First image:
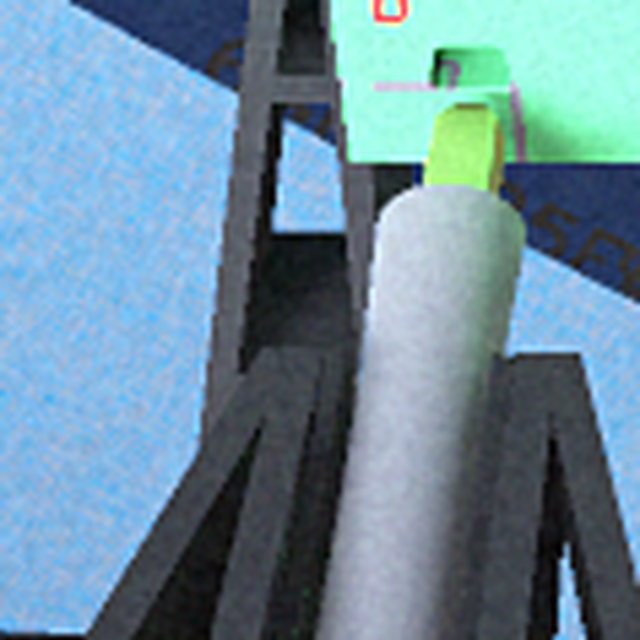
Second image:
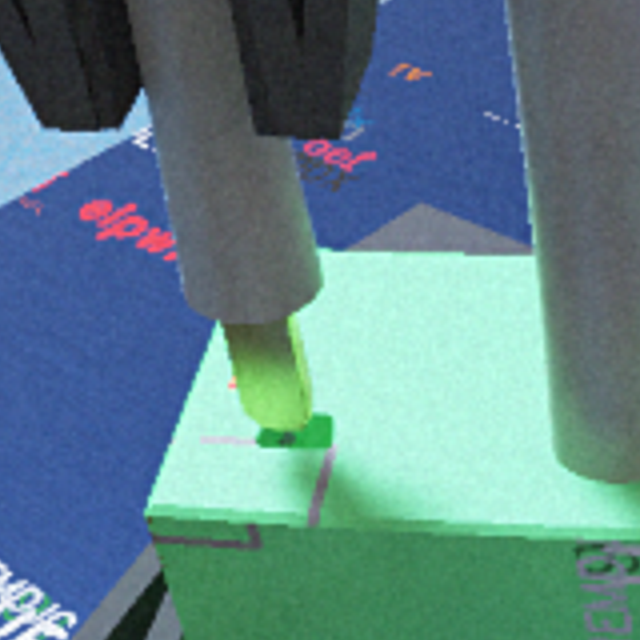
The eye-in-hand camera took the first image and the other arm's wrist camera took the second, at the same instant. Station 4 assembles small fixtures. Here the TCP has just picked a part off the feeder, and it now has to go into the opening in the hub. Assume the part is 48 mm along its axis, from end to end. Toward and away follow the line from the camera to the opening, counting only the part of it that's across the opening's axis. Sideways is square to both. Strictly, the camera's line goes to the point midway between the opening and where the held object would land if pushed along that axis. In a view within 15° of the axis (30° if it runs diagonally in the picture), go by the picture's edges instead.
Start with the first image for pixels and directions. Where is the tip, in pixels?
[469, 115]

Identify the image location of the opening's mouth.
[470, 69]

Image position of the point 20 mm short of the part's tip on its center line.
[428, 386]

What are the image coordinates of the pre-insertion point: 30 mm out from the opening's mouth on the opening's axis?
[405, 490]

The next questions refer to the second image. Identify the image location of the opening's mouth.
[297, 430]

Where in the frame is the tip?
[285, 420]

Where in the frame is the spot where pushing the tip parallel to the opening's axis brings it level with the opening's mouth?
[292, 448]

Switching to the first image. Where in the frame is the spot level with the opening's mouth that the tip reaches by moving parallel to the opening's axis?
[473, 91]

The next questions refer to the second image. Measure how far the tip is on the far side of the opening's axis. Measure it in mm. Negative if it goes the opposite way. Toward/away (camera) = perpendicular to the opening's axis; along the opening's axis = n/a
-1

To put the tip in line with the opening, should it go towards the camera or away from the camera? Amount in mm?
1 mm away
